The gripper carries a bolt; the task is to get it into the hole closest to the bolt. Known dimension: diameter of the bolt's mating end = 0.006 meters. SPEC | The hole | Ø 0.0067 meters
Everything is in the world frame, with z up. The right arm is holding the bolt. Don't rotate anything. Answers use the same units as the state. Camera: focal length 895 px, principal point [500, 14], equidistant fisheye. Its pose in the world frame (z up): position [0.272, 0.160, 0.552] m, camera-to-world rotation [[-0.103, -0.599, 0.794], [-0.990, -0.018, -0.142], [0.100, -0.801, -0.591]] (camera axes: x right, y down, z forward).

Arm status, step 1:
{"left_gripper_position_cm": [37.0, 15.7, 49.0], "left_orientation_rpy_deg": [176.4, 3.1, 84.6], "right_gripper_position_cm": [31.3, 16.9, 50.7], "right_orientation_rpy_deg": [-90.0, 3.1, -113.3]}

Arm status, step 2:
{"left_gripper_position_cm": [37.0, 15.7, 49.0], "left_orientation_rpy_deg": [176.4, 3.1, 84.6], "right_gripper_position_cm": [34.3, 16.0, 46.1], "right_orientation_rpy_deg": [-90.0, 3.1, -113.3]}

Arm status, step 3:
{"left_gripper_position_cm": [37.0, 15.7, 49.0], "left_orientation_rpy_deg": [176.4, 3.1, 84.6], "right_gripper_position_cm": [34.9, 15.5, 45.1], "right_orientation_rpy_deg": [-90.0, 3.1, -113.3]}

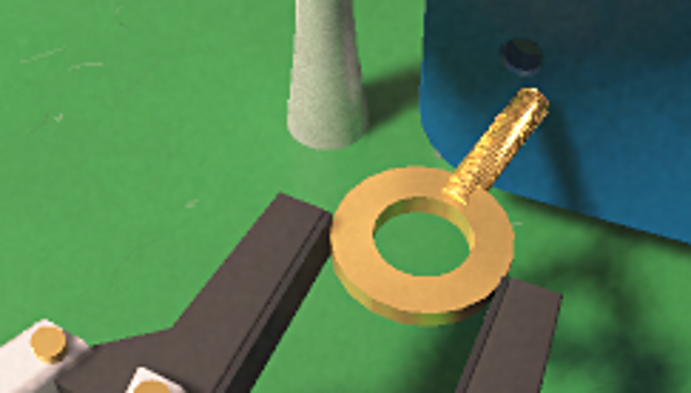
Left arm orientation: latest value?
[176.4, 3.1, 84.6]

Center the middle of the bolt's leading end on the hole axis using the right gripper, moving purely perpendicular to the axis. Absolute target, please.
[35.0, 15.8, 45.7]
